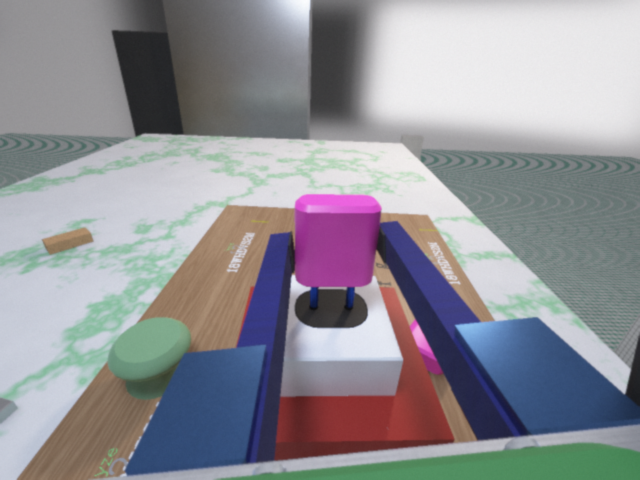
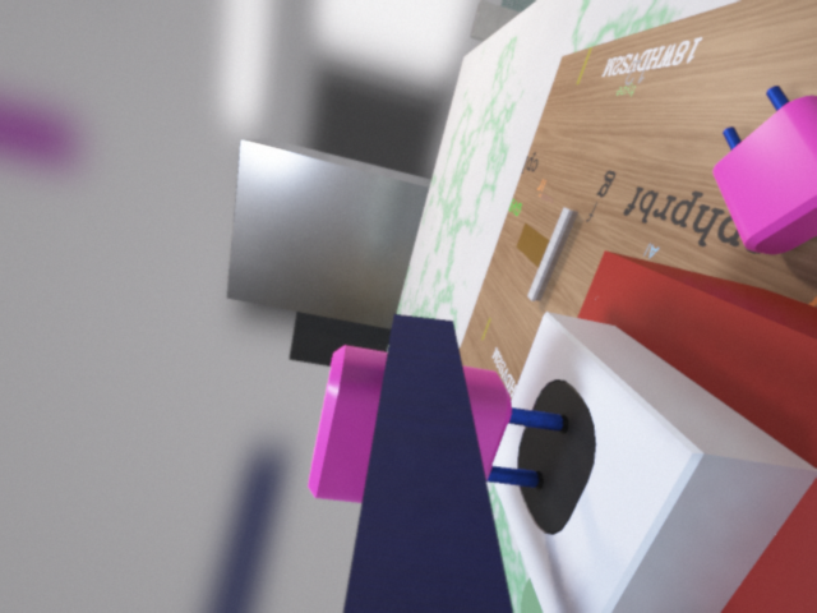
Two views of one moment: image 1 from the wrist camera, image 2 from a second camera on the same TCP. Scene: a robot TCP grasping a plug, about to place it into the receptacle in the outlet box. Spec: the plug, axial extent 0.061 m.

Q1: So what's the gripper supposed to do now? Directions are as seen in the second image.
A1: It's lined up and straight, so slide it straight in.
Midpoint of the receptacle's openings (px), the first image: x=331, y=307
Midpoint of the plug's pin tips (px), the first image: x=331, y=305
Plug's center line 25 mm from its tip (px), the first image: x=334, y=266
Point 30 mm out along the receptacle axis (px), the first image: x=334, y=260
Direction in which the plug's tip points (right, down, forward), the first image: [-0.03, 0.88, 0.47]
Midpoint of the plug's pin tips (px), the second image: x=547, y=452
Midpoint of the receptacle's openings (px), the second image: x=550, y=453
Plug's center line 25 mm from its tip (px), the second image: x=459, y=439
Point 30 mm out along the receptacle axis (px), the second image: x=445, y=437
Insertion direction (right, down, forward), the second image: [0.97, 0.20, 0.16]
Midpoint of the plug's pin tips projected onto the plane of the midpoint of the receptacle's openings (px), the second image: x=550, y=452
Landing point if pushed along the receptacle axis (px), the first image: x=331, y=307
